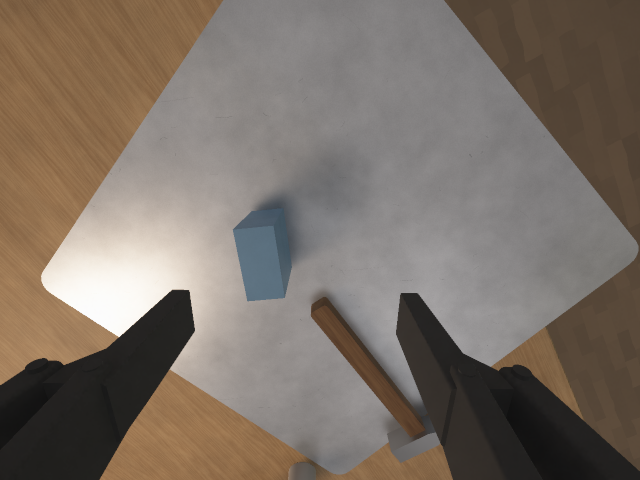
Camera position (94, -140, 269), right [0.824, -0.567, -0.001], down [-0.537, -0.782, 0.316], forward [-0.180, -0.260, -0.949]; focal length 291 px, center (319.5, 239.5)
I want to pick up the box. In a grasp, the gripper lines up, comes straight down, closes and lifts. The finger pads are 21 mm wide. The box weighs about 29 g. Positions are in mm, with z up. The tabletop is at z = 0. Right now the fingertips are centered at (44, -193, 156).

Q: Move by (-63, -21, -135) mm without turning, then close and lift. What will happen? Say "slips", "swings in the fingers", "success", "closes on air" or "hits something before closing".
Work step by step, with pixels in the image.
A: Open fingertips: (217, 281) and (314, 283)
Their height above the table: 21 mm
Way in: clear.
The fingers overlap it by 40 mm from their tips.
Width at the pads: 30 mm
Once gripped, the pads press on it head-on.
Weight: about 29 g
Center of mass: (266, 251), 30 mm horizontally from the middle of where it's gripped
The pads can hold that.
Answer: success
